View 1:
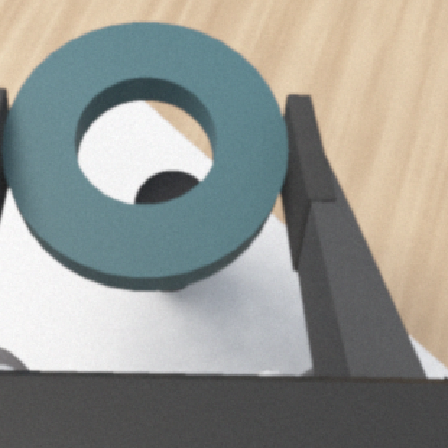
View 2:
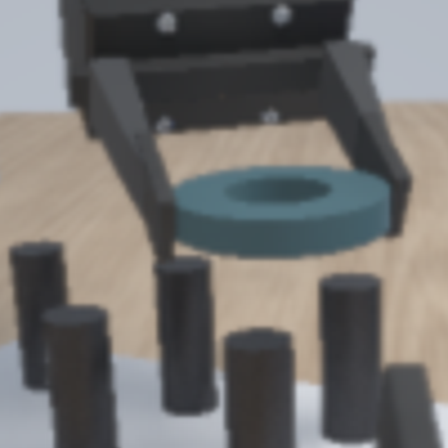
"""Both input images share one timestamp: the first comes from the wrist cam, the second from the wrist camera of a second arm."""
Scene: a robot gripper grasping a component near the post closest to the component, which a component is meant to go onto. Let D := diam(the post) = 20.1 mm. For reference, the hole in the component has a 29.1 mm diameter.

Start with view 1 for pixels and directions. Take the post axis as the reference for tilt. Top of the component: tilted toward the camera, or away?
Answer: Away
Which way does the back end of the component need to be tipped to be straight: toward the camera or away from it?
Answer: The back end needs to be tipped toward the camera.
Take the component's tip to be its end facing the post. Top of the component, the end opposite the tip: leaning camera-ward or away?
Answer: Away
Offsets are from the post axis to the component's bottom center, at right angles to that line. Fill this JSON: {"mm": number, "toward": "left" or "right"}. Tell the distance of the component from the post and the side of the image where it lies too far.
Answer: {"mm": 7, "toward": "left"}
